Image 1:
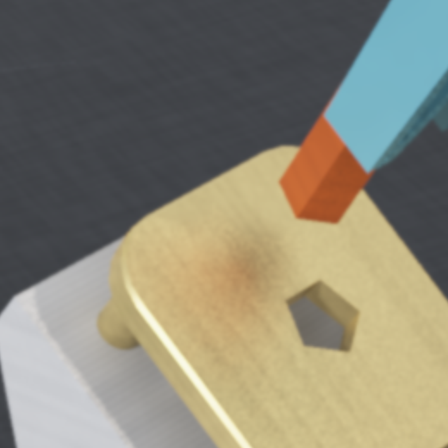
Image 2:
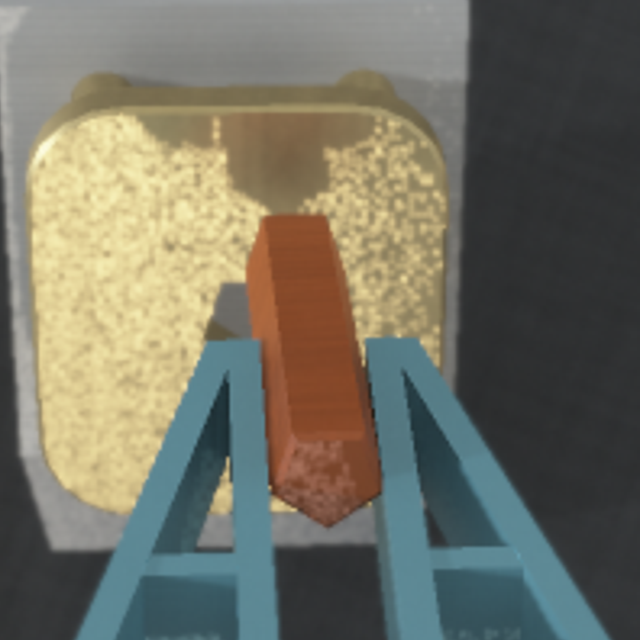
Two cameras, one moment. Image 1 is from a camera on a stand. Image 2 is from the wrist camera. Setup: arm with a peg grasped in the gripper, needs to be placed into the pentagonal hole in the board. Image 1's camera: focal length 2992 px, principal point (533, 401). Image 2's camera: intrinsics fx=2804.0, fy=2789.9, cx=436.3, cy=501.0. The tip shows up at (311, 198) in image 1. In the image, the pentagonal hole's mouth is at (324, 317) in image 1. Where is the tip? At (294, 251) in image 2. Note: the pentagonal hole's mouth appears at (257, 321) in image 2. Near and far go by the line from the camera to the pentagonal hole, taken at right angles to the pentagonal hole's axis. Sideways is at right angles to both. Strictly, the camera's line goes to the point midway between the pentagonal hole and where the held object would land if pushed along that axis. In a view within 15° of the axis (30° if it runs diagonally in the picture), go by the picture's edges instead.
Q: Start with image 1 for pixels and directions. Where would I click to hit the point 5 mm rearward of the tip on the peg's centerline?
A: (331, 169)
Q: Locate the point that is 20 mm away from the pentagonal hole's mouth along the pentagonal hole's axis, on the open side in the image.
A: (416, 219)
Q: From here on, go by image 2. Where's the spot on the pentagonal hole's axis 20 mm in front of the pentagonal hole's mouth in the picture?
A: (266, 469)
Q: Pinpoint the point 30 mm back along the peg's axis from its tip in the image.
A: (323, 445)
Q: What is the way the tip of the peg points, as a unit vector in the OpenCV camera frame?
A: [-0.10, -0.47, 0.88]
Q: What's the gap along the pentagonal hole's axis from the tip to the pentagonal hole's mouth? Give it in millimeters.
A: 7 mm
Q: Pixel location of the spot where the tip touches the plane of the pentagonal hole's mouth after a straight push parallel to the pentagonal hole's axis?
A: (290, 207)
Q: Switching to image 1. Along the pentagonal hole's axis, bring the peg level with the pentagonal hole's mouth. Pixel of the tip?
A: (283, 230)
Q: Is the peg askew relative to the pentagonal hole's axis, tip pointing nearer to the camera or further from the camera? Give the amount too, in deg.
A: Nearer, 2°
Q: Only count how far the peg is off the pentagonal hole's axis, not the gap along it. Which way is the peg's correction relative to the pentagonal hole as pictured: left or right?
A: Right
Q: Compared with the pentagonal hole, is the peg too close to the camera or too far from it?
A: Too far
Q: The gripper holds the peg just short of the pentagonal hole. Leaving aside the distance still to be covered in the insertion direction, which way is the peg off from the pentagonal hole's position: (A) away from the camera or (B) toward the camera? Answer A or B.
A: A
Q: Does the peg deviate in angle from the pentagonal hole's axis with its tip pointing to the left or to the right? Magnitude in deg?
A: Right, 5°
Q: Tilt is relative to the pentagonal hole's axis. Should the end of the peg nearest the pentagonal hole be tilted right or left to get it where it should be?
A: left
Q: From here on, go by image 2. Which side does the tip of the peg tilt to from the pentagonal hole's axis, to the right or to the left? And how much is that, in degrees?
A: Left, 1°
